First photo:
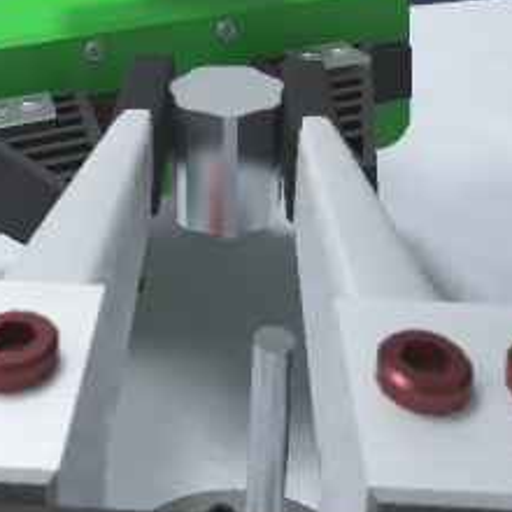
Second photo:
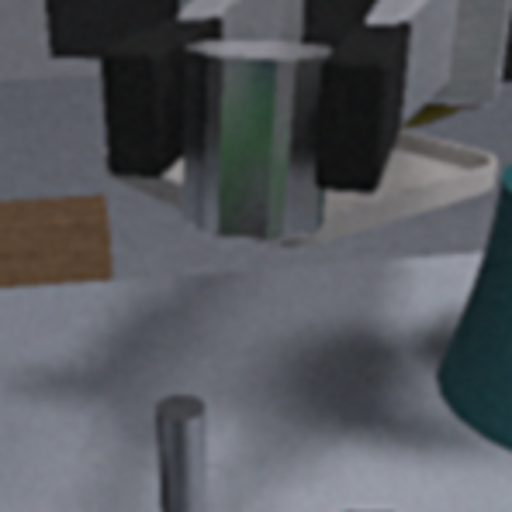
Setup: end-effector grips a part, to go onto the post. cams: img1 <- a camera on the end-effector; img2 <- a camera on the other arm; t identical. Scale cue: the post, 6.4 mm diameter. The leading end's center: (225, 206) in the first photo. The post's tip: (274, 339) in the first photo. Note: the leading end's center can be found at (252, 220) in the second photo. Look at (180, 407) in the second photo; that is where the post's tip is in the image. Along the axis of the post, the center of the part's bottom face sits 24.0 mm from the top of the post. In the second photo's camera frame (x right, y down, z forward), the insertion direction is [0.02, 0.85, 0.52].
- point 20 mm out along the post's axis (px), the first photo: (281, 221)
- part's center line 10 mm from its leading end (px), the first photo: (226, 142)
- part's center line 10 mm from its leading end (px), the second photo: (257, 129)
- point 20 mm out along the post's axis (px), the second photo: (175, 258)
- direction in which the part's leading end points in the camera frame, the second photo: [-0.03, 0.88, 0.48]
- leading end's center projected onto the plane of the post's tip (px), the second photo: (249, 402)
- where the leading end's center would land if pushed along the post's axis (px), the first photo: (220, 351)
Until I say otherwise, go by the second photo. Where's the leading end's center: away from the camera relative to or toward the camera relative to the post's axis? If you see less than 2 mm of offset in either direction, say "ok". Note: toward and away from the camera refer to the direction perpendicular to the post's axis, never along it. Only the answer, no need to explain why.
ok
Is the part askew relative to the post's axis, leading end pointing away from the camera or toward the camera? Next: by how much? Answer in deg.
toward, 3.0°
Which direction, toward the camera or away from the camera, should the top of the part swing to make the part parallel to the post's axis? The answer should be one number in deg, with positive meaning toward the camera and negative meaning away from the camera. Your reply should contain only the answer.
3.0
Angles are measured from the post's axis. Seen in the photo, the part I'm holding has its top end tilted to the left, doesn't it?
No
